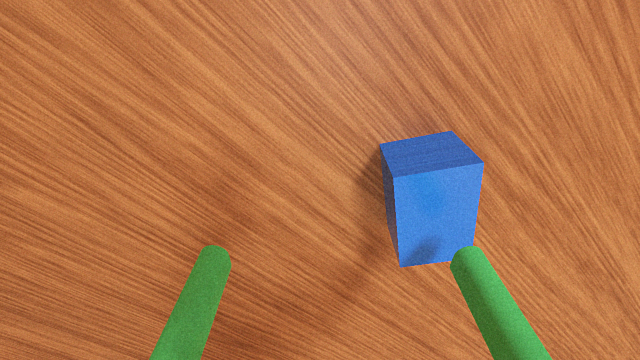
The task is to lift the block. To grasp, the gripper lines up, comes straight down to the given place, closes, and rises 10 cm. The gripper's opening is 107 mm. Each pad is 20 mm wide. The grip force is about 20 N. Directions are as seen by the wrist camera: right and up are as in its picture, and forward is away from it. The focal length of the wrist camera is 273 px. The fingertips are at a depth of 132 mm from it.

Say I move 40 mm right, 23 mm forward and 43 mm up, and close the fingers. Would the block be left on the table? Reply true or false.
false

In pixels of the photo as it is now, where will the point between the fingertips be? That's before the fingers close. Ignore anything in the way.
(407, 171)

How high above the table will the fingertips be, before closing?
16 mm
